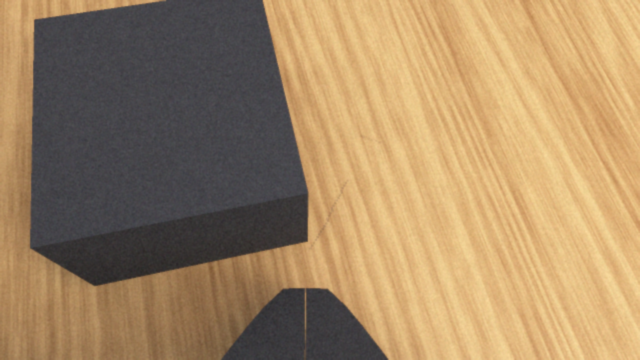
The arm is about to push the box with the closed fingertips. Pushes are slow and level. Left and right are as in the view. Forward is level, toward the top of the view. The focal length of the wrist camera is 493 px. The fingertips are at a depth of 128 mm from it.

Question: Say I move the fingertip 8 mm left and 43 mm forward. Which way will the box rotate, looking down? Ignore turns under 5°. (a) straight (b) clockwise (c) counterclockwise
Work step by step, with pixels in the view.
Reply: The push goes from (305, 294) to (278, 147).
In the view, it goes mostly up.
The center of mass is at (177, 135). Projected to the push's height, it's at (180, 142).
The push's line passes right of the center of mass.
Pushing up, right of the center of mass, turns it counterclockwise.
Answer: c
